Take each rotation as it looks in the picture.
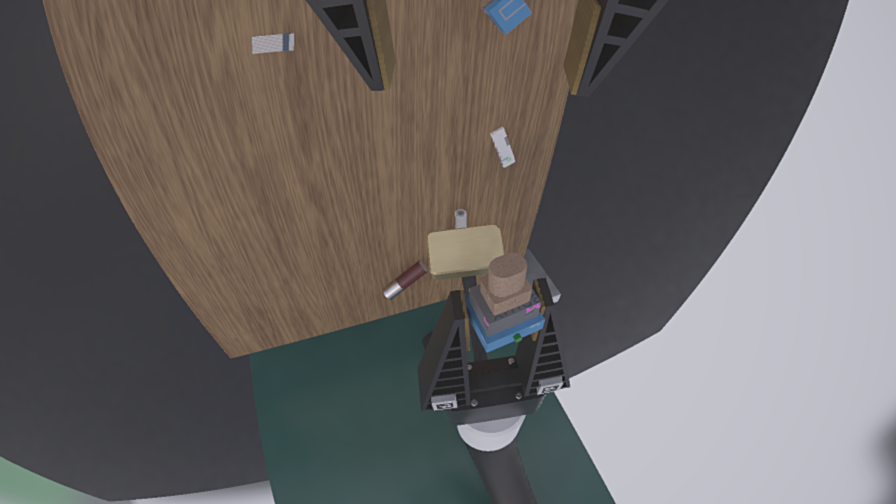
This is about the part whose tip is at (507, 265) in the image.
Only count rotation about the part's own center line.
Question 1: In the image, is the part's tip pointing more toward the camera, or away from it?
Toward
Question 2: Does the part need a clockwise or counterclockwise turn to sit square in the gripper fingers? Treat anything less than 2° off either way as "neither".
Clockwise
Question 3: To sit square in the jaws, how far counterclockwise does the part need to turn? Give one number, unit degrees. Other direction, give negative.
-15
